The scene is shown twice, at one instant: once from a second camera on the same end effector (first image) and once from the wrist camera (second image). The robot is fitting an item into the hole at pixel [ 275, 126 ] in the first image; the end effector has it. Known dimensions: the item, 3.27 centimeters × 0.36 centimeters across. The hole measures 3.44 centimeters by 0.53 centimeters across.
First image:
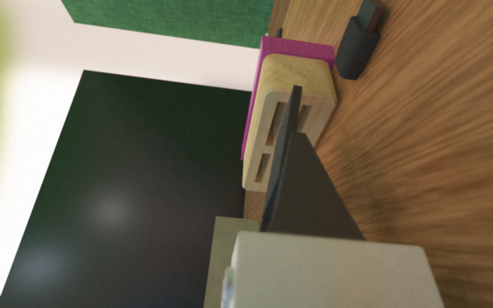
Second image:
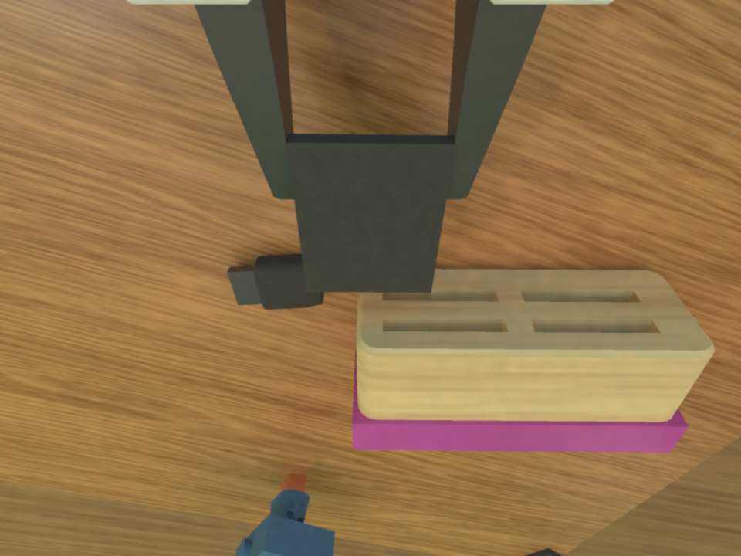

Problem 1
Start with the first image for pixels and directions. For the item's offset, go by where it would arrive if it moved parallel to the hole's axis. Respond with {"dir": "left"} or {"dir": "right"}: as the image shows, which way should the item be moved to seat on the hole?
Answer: {"dir": "left"}
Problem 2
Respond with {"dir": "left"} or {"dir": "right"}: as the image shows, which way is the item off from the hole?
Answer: {"dir": "right"}
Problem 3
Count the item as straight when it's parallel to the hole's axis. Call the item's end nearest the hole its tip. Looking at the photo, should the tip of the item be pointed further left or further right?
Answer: It should be pointed further left.
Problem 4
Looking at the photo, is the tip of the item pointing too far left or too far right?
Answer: It's pointing too far right.
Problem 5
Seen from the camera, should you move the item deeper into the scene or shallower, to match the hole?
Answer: Deeper
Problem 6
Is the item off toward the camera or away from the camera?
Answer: toward the camera
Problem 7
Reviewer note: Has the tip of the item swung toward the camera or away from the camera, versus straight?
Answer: The tip has swung 2° away from the camera.
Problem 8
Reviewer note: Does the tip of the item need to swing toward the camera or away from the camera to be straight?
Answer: The tip needs to swing 2° toward the camera.
